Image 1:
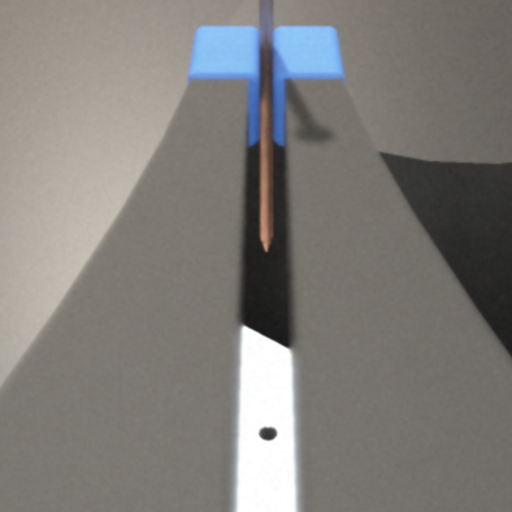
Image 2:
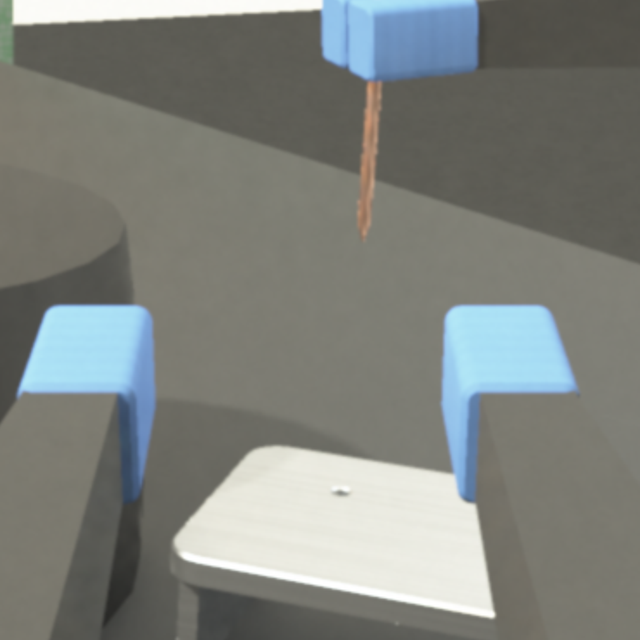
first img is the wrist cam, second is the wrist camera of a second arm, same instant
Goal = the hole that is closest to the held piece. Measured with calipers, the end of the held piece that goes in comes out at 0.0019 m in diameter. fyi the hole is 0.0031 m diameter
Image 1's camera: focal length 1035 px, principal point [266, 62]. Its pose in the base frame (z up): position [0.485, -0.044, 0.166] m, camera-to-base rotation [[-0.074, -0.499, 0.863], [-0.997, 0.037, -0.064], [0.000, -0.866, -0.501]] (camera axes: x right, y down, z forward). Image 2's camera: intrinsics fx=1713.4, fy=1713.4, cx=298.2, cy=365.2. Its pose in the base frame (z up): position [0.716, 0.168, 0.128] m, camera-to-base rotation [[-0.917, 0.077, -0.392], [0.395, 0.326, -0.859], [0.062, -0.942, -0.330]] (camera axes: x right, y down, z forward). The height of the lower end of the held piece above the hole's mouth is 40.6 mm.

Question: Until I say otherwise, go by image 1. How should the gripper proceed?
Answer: It's lined up and straight, so guide it straight in.
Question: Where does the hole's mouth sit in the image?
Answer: [268, 433]
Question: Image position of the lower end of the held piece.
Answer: [266, 250]
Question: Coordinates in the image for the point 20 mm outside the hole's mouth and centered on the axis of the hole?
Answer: [268, 348]
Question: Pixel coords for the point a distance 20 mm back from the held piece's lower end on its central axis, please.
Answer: [266, 141]
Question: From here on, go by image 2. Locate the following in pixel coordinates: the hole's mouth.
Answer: [341, 491]
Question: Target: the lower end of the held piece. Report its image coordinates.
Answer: [362, 241]
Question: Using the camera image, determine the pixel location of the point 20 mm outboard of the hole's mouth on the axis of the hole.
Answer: [350, 371]
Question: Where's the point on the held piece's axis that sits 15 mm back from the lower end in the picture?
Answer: [370, 142]
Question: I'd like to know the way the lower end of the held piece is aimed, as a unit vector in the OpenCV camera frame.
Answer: [-0.06, 0.94, 0.33]
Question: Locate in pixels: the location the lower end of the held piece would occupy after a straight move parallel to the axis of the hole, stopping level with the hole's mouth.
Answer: [343, 492]
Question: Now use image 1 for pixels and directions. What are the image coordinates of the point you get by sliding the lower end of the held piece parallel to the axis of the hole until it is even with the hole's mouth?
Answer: [266, 434]
